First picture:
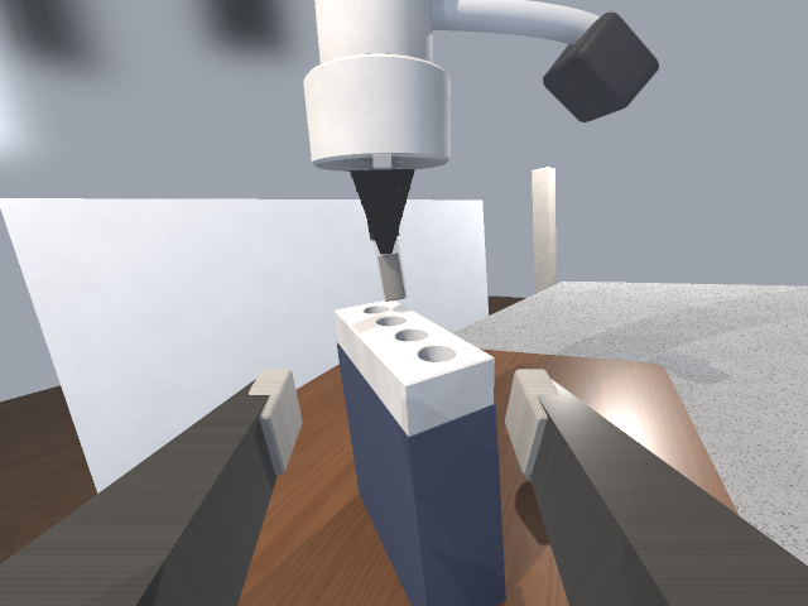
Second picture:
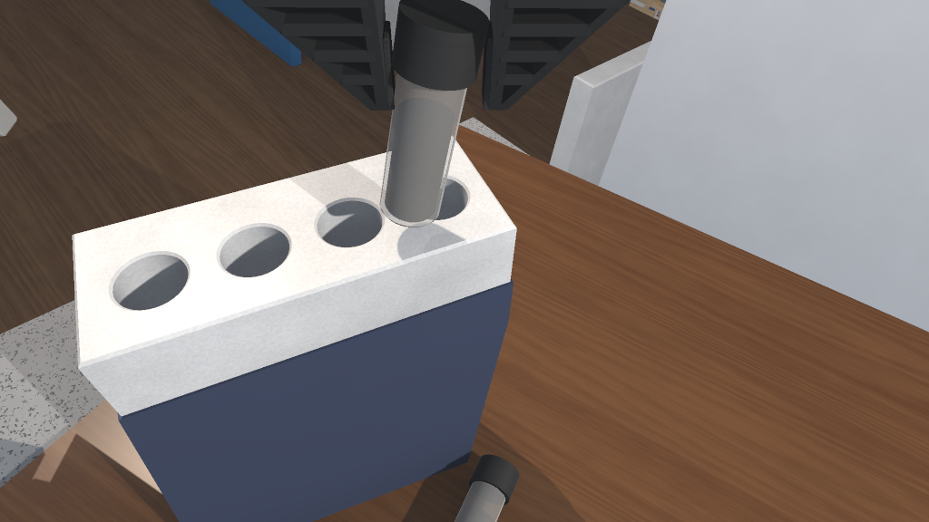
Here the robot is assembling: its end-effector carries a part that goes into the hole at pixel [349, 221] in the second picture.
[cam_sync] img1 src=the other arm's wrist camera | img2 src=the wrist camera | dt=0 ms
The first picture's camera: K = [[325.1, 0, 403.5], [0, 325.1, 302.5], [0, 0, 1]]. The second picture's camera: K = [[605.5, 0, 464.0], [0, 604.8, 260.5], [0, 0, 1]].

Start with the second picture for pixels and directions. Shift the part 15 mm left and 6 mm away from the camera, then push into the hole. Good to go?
Not yet. Tilt the part's back end 11° left and 4° toward the camera, pivoting on its tip. Then make that move, and slide it straight in.
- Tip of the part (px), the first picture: (395, 299)
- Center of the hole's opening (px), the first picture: (391, 320)
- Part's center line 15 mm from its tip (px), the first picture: (391, 275)
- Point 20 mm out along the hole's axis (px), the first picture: (389, 287)
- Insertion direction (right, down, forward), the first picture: [0.06, 0.95, 0.30]
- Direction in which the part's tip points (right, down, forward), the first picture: [0.17, 0.98, 0.12]
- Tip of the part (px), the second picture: (409, 209)
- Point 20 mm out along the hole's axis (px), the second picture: (339, 163)
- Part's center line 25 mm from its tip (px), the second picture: (424, 123)
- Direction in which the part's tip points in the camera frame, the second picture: [-0.20, 0.71, 0.67]
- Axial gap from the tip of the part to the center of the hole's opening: 8 mm
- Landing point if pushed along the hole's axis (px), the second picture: (410, 231)
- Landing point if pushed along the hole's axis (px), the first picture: (396, 311)

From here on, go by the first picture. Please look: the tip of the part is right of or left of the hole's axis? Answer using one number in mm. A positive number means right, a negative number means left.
3
